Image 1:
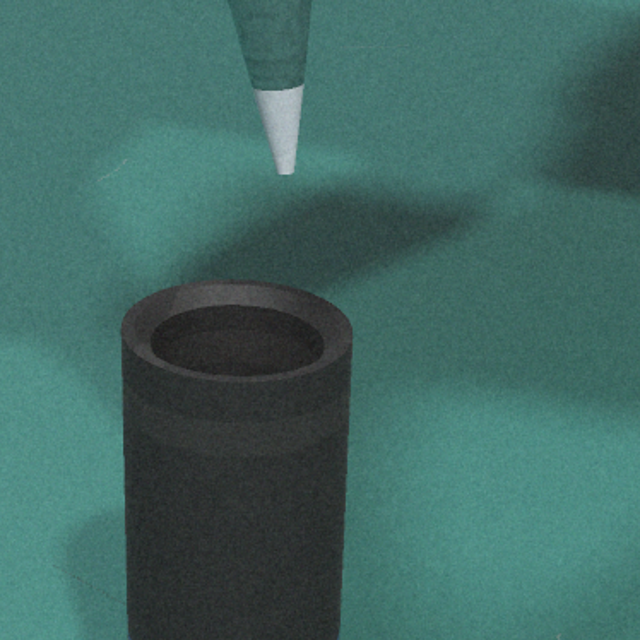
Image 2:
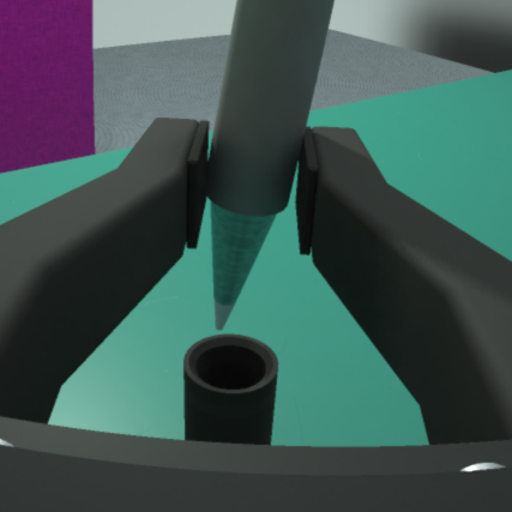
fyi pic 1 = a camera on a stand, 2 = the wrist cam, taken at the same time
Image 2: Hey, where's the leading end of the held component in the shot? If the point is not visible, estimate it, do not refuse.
(219, 328)

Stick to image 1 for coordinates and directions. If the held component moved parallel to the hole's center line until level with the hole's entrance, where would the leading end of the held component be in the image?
(282, 308)

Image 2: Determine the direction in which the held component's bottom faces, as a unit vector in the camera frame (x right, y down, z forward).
[-0.19, 0.92, 0.35]

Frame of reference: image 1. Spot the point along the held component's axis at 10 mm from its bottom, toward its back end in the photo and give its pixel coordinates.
(276, 67)

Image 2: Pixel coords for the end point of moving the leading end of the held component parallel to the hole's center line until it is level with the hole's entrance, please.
(217, 377)

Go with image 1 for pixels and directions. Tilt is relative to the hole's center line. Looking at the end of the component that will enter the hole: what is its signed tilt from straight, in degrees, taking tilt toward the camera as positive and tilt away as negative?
5°

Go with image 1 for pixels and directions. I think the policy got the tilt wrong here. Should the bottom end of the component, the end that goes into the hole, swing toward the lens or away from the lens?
away

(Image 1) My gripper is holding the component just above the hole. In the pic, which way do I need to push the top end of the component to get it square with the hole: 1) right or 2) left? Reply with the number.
1

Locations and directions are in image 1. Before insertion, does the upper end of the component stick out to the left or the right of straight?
left

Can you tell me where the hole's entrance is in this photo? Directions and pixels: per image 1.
(237, 328)

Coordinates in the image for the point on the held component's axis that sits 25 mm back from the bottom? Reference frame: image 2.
(238, 233)

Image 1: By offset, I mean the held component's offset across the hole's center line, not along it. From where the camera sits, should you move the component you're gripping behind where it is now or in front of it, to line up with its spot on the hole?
In front

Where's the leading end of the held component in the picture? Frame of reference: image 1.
(285, 172)

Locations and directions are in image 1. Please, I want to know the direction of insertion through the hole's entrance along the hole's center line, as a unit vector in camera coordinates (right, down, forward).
[-0.07, 0.83, 0.55]

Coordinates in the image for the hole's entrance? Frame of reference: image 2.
(231, 362)

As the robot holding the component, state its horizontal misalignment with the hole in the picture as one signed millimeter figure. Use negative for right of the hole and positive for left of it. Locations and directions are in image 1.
-4 mm

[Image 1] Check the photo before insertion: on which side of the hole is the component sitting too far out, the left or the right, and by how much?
The right, 4 mm

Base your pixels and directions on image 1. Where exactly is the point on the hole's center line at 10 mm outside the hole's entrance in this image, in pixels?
(238, 233)

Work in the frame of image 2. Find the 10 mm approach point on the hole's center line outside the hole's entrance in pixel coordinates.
(232, 328)
